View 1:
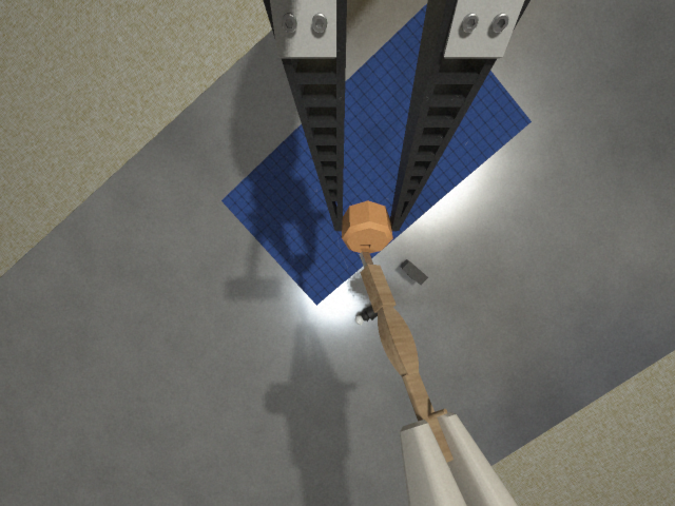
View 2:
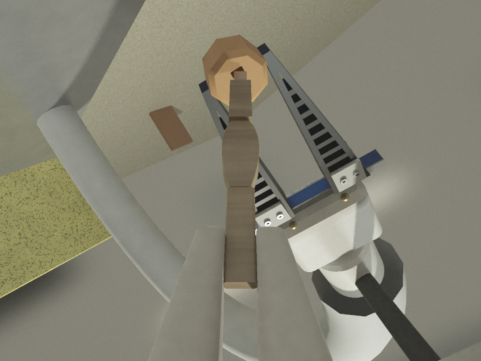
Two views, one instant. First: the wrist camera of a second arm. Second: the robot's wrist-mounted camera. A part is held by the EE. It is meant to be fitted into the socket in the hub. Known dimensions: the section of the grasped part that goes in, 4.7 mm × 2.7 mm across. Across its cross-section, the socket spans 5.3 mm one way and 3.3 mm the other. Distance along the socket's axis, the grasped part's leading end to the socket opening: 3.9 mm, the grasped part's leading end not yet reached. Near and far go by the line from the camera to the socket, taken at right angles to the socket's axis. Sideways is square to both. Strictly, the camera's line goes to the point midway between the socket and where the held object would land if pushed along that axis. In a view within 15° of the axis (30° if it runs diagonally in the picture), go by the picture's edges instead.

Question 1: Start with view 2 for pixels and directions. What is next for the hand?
Tilt the part's rear end 15 degrees to the right, pivoting on its tip. Turn it 27 degrees anticlockwise, as seen from its rear end. Move the part 0.7 mm to the left and 0.9 mm away from the viewer. Then slide it straight in.
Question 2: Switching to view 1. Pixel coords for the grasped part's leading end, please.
(364, 253)
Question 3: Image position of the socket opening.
(365, 246)
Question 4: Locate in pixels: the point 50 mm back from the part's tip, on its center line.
(400, 349)
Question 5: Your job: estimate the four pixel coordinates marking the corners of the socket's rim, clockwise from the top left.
(360, 244), (370, 244), (370, 248), (359, 248)
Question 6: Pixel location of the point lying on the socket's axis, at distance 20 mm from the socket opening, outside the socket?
(367, 279)
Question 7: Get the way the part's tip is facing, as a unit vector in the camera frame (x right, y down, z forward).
[-0.25, -0.79, 0.55]
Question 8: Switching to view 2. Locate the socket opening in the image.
(237, 72)
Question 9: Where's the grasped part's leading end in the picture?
(240, 74)
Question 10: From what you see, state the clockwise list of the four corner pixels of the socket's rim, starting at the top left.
(229, 72), (241, 65), (245, 72), (233, 79)
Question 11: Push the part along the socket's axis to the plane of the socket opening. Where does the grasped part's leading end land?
(238, 69)
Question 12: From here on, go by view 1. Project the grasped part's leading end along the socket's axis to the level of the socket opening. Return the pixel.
(363, 247)
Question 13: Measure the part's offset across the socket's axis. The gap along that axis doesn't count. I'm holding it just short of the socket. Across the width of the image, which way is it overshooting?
To the left.
